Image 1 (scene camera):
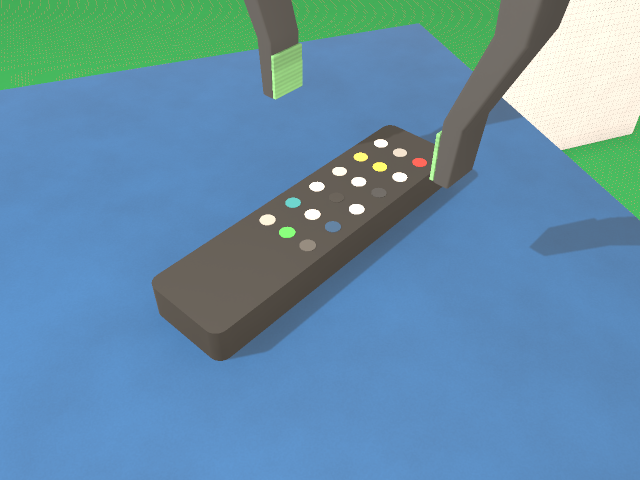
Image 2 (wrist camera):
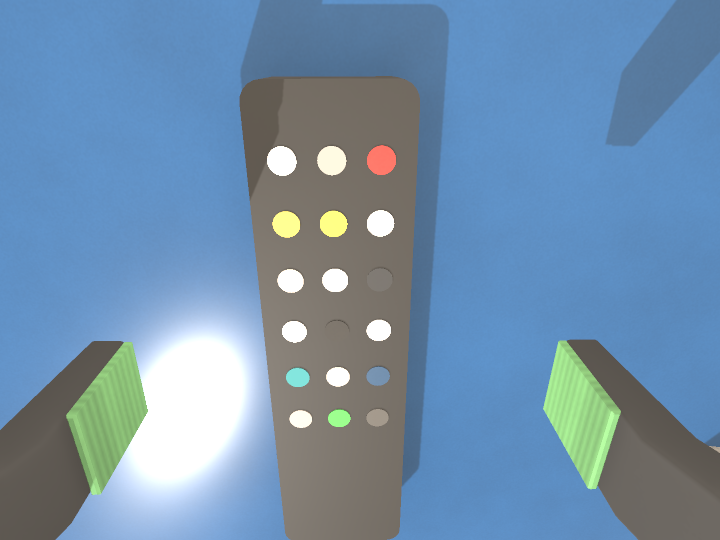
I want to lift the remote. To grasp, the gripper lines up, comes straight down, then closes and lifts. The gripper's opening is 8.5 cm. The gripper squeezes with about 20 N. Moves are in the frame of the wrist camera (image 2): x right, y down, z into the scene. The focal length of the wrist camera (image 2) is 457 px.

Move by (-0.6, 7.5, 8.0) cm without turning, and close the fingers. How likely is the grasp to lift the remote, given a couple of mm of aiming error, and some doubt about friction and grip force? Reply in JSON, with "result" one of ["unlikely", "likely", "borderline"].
{"result": "likely"}

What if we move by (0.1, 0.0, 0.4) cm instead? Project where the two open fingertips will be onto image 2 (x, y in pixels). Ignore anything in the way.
(156, 372) and (547, 370)

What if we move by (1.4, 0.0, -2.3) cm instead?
(161, 412) and (699, 408)
